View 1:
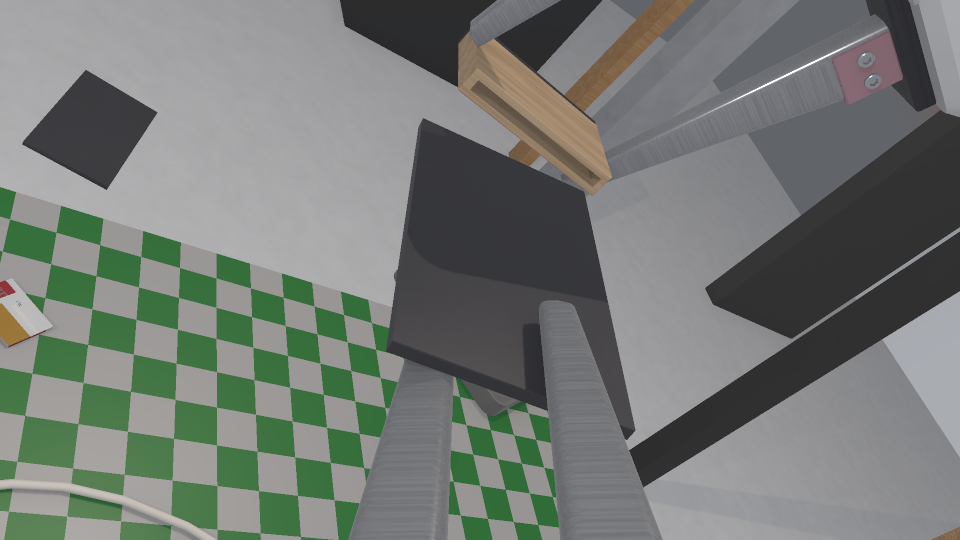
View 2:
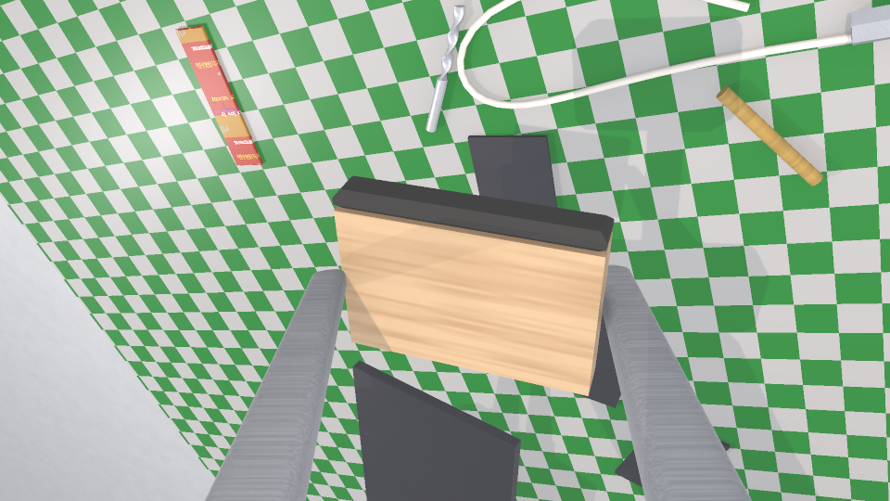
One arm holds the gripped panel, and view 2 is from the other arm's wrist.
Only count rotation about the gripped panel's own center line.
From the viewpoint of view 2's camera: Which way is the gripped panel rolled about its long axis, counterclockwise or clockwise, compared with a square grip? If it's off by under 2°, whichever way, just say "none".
Counterclockwise
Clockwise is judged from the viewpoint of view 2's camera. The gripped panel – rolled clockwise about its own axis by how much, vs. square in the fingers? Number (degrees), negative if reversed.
-29
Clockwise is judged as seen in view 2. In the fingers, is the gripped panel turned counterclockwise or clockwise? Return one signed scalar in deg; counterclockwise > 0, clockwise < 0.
29
